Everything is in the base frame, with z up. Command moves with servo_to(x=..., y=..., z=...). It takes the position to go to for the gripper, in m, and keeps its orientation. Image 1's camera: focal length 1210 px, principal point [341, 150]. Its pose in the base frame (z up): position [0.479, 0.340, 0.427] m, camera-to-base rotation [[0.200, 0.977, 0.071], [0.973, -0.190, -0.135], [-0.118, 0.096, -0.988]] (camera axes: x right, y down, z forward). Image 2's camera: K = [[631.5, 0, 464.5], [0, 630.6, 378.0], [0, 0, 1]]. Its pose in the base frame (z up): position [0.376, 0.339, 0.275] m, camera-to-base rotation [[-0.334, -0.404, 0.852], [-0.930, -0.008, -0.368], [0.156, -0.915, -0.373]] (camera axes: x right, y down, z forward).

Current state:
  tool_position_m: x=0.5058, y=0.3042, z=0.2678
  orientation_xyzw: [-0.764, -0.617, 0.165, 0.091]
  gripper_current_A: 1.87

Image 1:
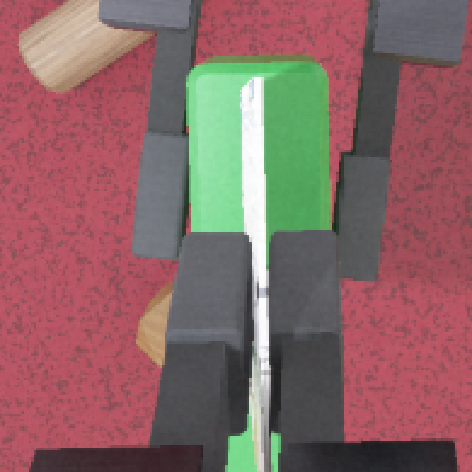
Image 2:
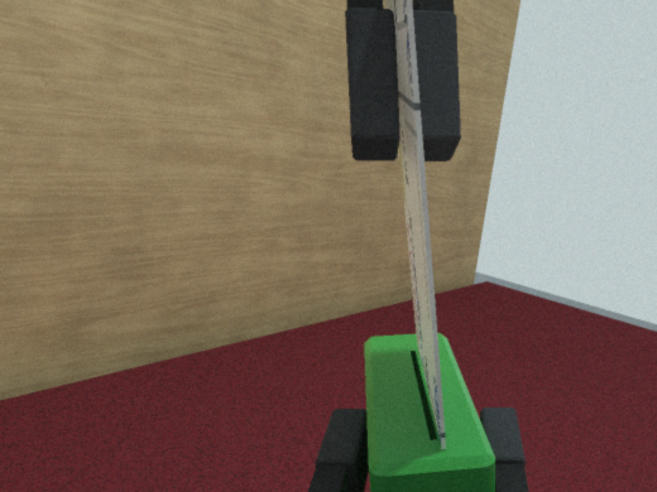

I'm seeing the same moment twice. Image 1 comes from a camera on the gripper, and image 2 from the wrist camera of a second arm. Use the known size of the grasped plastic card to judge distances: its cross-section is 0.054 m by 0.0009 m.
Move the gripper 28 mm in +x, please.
servo_to(x=0.5338, y=0.3042, z=0.2678)
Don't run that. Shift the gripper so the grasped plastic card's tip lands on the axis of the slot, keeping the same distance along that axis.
servo_to(x=0.5112, y=0.3047, z=0.2675)
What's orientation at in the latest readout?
[-0.764, -0.617, 0.165, 0.091]
